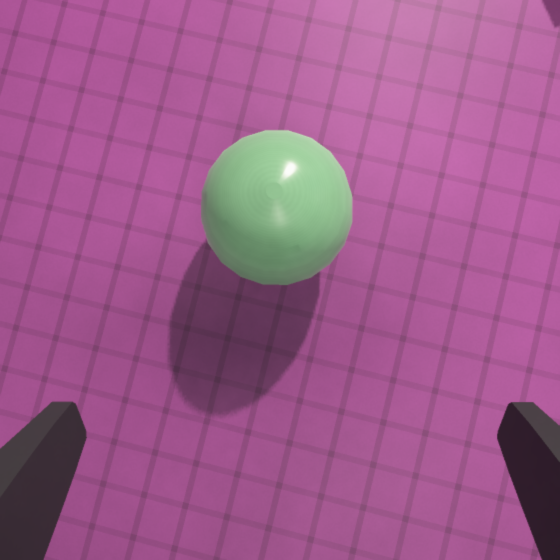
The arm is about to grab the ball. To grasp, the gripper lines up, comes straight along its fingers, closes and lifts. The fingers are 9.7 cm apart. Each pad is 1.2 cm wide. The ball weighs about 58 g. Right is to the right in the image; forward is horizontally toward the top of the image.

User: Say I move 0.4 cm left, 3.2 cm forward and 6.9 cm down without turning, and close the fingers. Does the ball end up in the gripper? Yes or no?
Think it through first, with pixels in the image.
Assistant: Open fingertips: (156, 287) and (401, 286)
Their height above the table: 2.0 cm
Way in: clear.
The fingers overlap it by 0.7 cm from their tips.
They meet a corner or a slope.
That's too steep for friction to hold.
Answer: No
